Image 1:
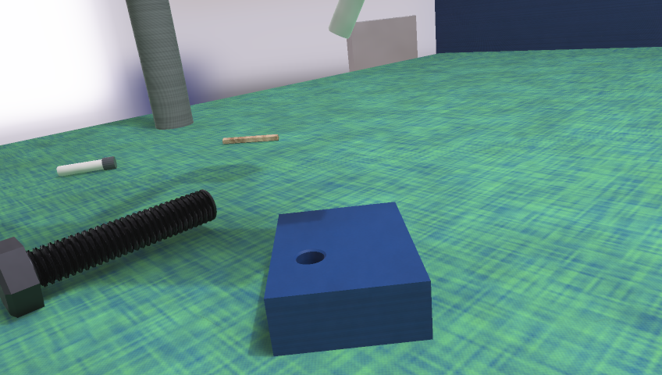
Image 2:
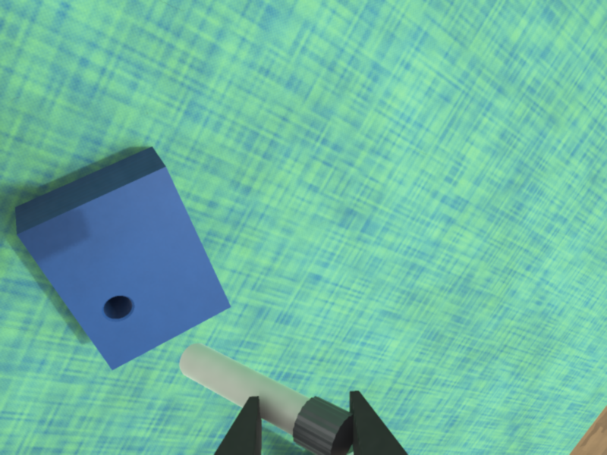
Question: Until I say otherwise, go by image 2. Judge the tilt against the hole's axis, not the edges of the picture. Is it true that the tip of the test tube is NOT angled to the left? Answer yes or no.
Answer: no

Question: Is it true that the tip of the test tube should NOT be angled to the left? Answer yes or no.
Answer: yes

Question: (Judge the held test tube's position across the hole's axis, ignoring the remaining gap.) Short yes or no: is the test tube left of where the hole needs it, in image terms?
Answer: No

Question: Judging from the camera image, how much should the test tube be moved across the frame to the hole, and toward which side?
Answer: 16 mm toward the left

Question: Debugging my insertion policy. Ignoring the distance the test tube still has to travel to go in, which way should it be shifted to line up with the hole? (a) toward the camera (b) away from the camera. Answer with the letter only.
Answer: b
